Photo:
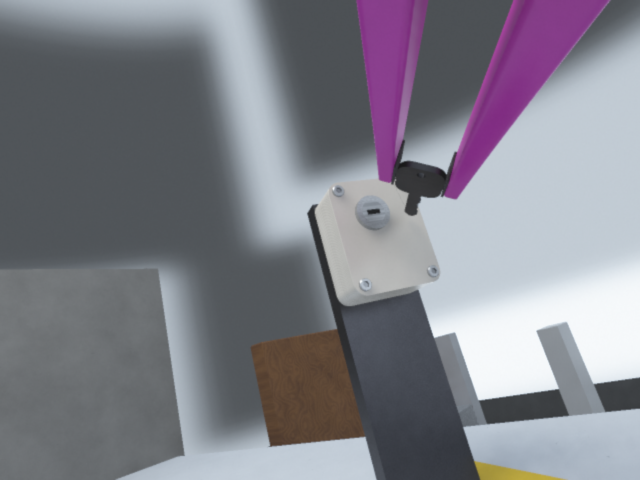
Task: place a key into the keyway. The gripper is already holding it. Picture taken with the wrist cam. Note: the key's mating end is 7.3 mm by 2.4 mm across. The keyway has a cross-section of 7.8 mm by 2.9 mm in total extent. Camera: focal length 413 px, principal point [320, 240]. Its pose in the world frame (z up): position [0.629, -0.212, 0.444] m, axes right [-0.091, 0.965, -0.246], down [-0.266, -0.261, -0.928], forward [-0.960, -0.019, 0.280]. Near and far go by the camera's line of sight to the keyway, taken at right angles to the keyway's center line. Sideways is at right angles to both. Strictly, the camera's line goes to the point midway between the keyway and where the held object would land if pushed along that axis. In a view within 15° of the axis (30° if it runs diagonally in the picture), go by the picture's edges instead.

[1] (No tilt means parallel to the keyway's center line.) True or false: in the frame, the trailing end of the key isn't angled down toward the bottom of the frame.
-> True
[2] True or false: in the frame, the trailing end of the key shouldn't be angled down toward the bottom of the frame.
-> False
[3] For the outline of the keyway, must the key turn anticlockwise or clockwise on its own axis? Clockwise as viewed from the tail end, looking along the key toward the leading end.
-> Anticlockwise
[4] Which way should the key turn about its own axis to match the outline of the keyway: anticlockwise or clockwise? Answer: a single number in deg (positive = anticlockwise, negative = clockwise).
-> 34
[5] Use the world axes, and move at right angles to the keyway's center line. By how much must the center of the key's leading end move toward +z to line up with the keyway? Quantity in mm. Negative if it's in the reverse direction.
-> 4.8
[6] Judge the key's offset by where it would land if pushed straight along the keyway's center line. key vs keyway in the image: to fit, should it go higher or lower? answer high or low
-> high
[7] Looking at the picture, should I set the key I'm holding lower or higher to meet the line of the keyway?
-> higher
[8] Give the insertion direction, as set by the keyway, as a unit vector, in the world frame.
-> [-0.92, -0.38, 0.00]
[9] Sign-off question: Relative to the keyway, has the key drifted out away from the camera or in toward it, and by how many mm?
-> Out away from the camera, 15.5 mm
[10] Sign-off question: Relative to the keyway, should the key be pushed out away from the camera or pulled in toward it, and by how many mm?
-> In toward the camera, 15.5 mm
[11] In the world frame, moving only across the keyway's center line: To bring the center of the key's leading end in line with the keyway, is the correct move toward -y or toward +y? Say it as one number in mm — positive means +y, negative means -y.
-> -19.1
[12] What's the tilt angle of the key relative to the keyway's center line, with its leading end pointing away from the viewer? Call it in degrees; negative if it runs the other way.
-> 14
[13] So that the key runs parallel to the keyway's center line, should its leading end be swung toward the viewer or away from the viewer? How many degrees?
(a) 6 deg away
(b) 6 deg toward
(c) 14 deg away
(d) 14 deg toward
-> d
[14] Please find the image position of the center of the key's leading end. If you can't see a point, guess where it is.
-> [410, 213]
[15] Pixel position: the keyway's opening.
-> [373, 211]
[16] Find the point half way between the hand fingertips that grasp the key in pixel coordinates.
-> [420, 177]
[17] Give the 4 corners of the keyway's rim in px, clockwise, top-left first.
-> [366, 209], [379, 208], [380, 213], [368, 214]
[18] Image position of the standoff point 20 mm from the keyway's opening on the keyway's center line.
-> [390, 195]
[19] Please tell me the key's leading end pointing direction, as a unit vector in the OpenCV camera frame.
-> [0.08, 0.40, 0.91]
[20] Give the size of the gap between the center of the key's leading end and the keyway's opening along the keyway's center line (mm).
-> 1.9 mm
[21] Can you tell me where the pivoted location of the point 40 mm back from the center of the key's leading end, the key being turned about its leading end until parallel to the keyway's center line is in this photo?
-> [452, 178]
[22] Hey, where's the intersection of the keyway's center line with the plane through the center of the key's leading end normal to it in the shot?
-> [375, 210]
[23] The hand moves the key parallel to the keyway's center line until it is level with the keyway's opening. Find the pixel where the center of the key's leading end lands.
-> [409, 215]
